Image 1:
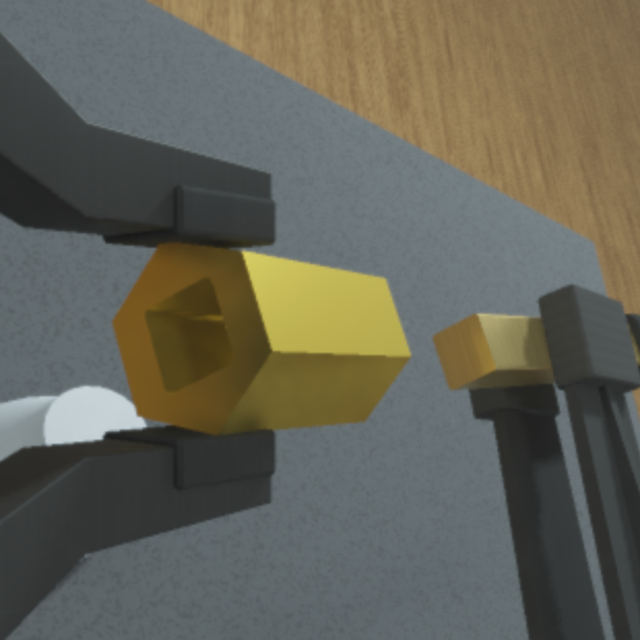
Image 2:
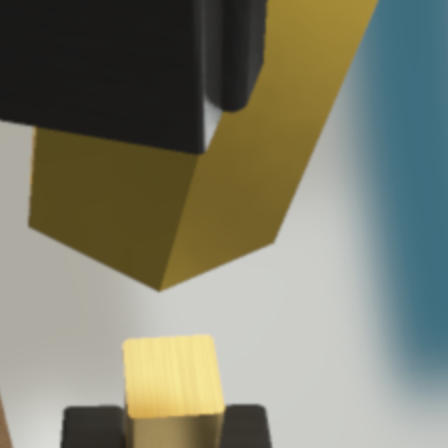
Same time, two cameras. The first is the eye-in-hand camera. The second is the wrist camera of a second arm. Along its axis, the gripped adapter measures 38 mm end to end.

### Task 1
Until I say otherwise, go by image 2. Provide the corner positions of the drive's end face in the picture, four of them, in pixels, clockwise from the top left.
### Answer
(122, 339), (212, 334), (225, 412), (128, 419)
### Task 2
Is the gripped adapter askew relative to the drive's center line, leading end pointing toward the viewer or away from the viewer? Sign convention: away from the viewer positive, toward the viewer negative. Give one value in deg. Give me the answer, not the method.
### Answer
+1
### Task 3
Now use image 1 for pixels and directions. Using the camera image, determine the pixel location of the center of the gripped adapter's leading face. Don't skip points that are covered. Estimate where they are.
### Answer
(341, 344)
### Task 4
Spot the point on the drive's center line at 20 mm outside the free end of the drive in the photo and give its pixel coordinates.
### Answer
(402, 352)
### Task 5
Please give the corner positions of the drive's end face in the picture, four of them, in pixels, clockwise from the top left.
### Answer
(431, 336), (476, 311), (496, 369), (450, 391)
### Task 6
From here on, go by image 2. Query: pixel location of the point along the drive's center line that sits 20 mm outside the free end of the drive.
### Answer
(177, 278)
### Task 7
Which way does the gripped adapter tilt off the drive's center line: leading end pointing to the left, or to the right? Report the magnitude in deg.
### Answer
left, 9 deg
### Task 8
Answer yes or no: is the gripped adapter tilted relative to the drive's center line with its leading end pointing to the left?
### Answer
yes
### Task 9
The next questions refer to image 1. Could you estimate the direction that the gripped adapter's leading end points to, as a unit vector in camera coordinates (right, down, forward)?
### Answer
[0.39, 0.04, 0.92]
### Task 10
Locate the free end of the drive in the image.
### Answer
(463, 352)
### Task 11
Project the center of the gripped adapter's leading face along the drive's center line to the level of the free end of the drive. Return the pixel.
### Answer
(447, 345)
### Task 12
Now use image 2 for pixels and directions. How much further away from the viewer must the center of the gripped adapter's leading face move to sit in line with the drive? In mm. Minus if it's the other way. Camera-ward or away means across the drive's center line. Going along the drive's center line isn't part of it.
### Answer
-2.5
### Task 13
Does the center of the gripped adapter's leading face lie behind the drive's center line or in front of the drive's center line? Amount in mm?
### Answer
behind, 2.5 mm
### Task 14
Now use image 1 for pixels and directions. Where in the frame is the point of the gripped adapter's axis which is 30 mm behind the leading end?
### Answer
(226, 337)
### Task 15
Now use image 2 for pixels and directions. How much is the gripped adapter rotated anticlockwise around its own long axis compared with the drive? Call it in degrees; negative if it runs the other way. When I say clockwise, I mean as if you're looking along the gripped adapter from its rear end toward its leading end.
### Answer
-1
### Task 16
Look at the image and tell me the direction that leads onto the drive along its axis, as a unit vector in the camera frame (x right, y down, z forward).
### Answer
[-0.01, 0.69, 0.73]
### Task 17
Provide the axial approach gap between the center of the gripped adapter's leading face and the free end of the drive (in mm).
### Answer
32.1 mm
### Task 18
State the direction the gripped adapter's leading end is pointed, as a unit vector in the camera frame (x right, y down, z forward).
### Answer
[-0.16, 0.66, 0.73]
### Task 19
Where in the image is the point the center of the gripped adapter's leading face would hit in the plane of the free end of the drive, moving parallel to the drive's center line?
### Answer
(146, 358)
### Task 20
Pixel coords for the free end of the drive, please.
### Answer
(172, 374)
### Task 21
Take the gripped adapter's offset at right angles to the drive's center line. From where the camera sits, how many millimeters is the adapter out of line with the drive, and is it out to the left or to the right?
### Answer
3.6 mm, to the left
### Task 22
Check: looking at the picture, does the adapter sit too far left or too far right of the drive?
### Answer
Too far left
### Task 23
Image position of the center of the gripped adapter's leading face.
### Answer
(149, 186)
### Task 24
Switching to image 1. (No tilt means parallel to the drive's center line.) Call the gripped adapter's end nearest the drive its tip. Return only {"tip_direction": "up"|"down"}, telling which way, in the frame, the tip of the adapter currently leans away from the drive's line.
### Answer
{"tip_direction": "down"}
